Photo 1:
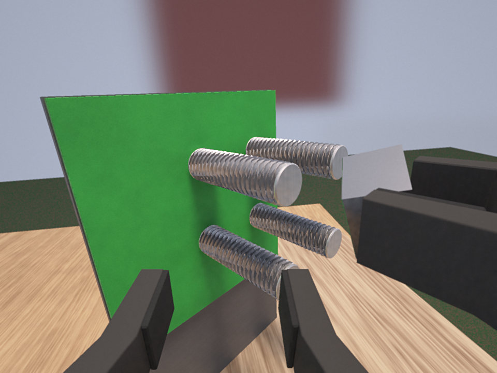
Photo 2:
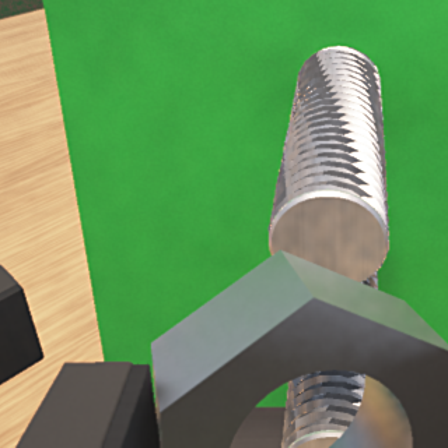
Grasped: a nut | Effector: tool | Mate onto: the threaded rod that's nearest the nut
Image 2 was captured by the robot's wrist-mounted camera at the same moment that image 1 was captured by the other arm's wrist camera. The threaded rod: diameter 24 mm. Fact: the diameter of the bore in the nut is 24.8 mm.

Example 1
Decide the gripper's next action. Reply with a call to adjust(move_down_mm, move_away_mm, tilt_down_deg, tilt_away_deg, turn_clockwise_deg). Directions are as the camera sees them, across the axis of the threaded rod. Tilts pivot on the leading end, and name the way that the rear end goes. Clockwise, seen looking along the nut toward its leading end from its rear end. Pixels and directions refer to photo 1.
adjust(-3.6, 3.7, 23, -10, 0)

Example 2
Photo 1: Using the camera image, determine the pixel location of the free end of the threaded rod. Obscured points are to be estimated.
(290, 185)

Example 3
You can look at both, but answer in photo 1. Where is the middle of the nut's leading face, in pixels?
(354, 209)

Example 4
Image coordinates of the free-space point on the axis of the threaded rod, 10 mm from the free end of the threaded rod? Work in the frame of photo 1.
(306, 189)

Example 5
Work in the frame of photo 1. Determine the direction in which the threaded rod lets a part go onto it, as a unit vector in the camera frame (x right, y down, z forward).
[-0.71, -0.20, 0.68]

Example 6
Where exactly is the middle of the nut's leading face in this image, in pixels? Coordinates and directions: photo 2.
(287, 389)

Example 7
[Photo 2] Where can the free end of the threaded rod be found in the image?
(328, 244)

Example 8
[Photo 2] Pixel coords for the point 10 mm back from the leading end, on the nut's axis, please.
(303, 422)

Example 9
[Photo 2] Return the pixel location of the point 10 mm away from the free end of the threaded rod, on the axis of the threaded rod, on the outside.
(326, 276)

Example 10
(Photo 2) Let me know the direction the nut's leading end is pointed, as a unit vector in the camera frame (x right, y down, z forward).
[-0.32, -0.12, 0.94]

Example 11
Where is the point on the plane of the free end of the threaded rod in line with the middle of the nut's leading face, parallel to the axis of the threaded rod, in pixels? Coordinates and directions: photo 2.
(303, 251)

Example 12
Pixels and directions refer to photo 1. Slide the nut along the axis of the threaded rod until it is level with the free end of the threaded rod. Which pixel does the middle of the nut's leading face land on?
(284, 191)

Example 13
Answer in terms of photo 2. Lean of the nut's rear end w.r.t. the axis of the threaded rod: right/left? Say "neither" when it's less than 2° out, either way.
Right
